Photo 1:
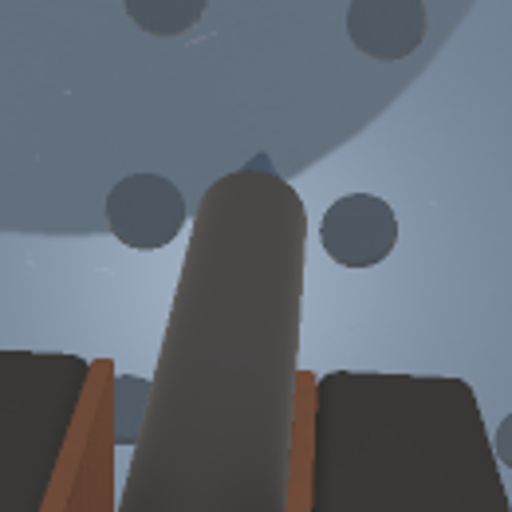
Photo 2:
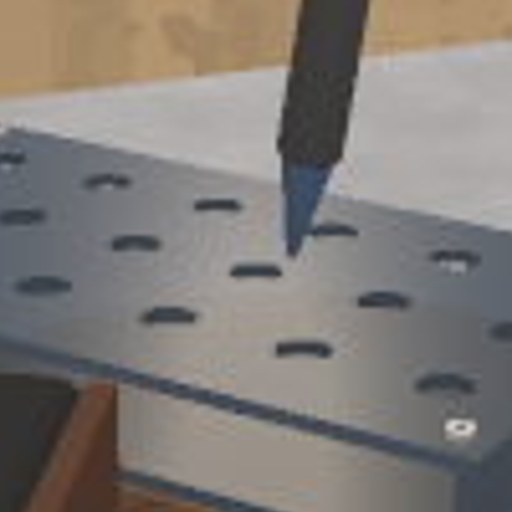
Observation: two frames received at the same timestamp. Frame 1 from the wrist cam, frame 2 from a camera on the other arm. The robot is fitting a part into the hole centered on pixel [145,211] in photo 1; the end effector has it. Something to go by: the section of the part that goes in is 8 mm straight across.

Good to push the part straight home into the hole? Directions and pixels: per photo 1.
Not yet. Swing the part's back end 6 degrees right and 6 degrees closer to the camera, pivoting on its tip. Shift the part 12 mm left and 7 mm farther from the camera. Then guide it straight in.
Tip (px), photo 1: (261, 159)
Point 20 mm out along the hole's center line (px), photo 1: (138, 274)
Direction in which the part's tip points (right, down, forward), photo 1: [0.01, -0.38, 0.93]
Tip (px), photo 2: (291, 256)
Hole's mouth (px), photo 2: (383, 301)
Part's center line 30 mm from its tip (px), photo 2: (324, 61)
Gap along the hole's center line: 8 mm
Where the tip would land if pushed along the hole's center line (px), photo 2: (290, 304)
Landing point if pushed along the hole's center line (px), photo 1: (258, 140)
